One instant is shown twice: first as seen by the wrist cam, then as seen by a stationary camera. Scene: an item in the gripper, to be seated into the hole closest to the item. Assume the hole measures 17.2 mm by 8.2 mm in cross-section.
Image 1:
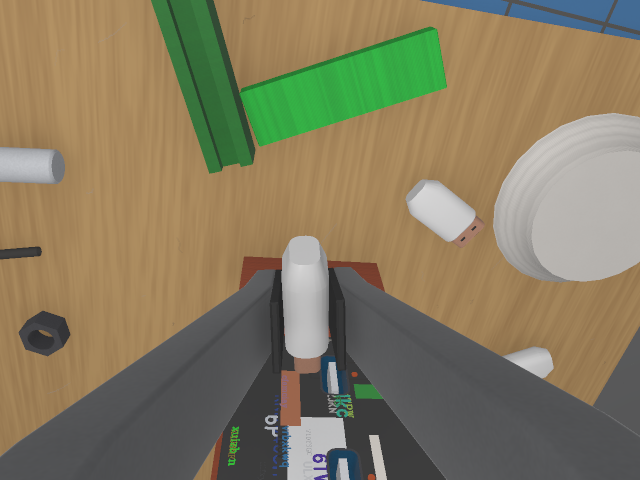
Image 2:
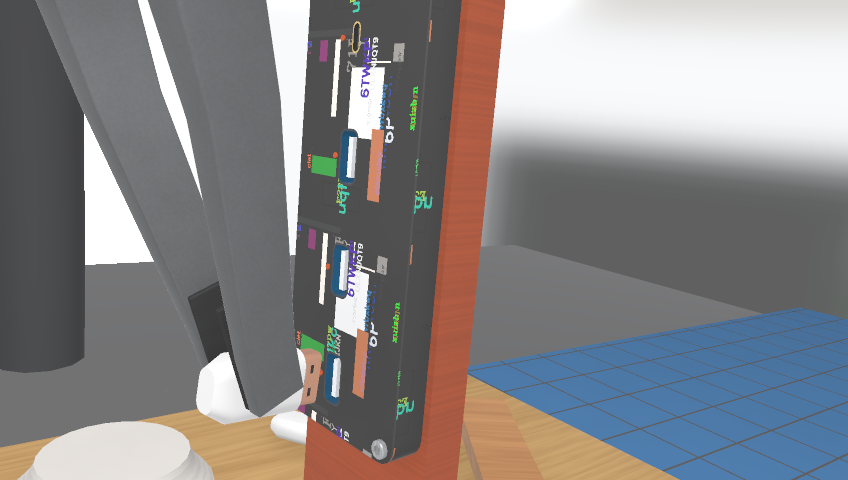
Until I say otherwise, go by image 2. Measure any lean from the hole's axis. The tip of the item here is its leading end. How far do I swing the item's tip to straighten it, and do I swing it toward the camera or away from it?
8°, toward the camera
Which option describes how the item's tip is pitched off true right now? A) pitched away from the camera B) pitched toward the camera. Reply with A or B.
A
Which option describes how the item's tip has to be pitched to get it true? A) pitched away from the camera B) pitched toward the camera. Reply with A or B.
B
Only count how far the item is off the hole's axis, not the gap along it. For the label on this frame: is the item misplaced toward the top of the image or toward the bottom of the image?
Top
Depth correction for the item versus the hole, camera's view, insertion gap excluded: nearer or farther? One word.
farther
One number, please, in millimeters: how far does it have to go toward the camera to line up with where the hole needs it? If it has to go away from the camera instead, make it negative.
-12.9 mm
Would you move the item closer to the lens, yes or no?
No
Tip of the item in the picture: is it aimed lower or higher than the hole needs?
lower
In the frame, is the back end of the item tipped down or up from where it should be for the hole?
up
